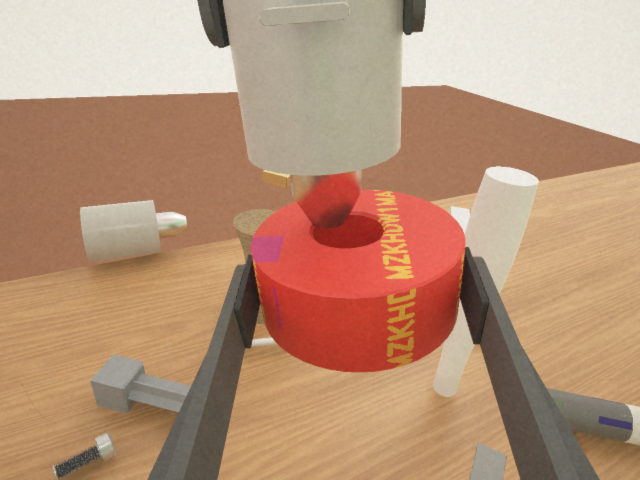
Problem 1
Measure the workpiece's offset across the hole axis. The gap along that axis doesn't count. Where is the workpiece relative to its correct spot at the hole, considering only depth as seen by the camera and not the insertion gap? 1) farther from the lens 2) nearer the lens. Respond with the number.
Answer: 1
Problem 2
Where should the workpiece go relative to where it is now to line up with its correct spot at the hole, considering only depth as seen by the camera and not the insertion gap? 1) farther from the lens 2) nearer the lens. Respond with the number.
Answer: 2
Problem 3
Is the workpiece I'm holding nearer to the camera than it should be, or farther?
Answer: It's farther than it should be.
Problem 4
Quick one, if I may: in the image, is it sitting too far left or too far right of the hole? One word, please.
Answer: left
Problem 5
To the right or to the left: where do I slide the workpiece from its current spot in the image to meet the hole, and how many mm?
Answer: To the right, 6.0 mm
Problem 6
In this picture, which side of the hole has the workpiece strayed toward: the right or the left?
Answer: It has strayed toward the left.
